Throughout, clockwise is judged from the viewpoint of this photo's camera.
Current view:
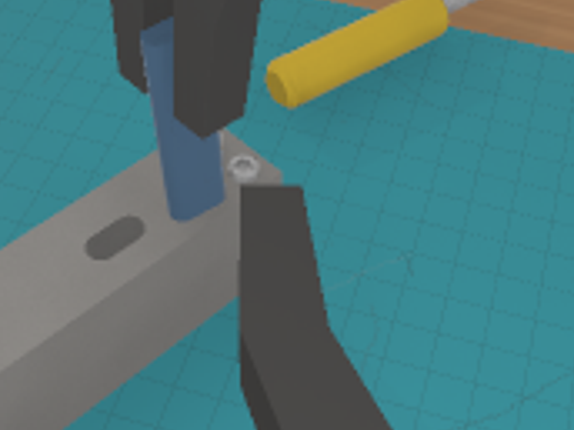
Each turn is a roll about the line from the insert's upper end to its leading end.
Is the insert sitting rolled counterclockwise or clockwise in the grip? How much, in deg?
Clockwise, 7.1°

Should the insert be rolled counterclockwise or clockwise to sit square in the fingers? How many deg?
Counterclockwise, 7.1°
